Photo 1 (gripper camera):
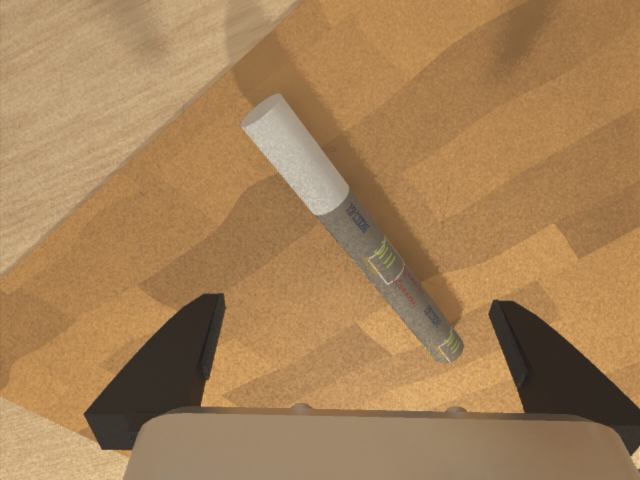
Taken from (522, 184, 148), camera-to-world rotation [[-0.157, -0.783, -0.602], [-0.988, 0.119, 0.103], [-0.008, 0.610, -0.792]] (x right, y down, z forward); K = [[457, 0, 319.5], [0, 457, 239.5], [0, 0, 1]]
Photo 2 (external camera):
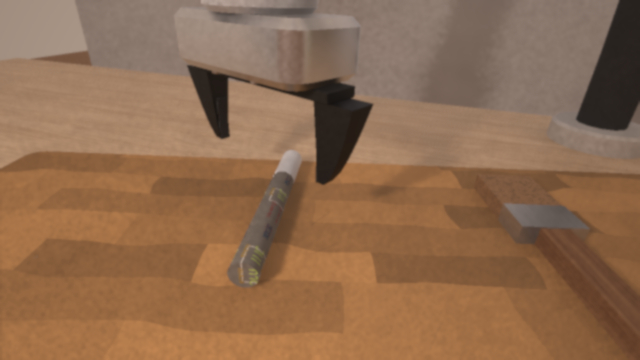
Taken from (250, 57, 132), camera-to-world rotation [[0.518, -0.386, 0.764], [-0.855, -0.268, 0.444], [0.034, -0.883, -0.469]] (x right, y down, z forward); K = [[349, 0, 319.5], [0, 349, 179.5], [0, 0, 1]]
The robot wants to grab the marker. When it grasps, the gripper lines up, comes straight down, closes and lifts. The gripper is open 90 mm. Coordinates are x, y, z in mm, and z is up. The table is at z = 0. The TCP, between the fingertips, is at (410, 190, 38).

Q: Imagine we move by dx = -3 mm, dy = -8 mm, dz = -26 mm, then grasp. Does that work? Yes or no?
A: No

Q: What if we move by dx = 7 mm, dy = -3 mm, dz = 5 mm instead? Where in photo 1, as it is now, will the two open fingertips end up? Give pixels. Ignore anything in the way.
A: (224, 296) and (505, 303)

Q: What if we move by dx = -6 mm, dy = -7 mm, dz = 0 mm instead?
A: (248, 310) and (509, 316)

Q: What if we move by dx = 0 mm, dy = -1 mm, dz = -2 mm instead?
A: (229, 294) and (491, 301)

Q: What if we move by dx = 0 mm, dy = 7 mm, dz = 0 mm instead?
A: (204, 302) and (468, 308)

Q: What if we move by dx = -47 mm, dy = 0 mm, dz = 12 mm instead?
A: (254, 408) and (490, 413)
